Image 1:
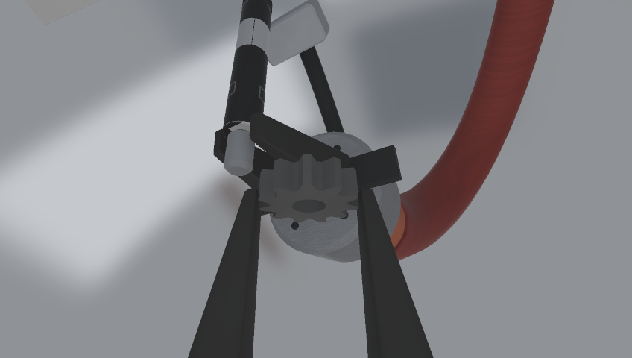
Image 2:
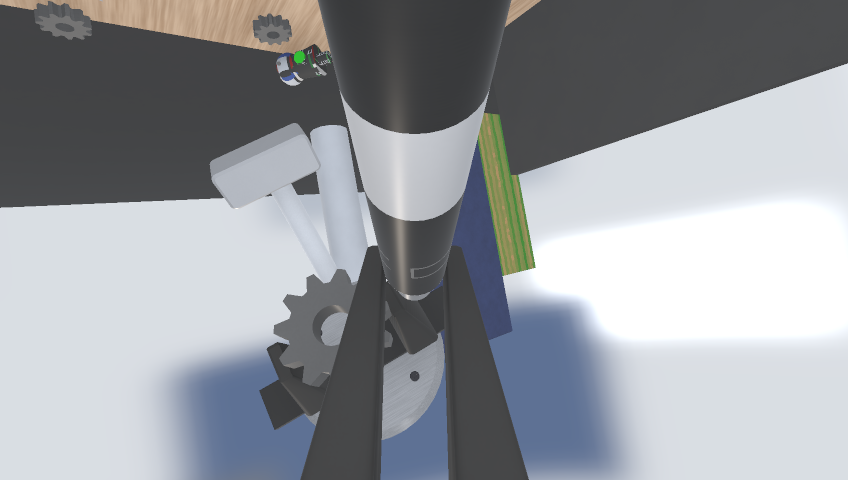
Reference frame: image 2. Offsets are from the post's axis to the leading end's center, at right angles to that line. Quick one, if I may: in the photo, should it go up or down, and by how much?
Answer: Up, 12.5 mm
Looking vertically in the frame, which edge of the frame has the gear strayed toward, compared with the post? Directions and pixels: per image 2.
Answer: The bottom edge
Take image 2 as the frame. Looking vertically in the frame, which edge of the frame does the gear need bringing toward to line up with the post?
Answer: The top edge
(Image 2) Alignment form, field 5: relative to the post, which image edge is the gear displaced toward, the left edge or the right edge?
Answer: Left edge
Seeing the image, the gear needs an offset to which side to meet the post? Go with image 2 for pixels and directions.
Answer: The right
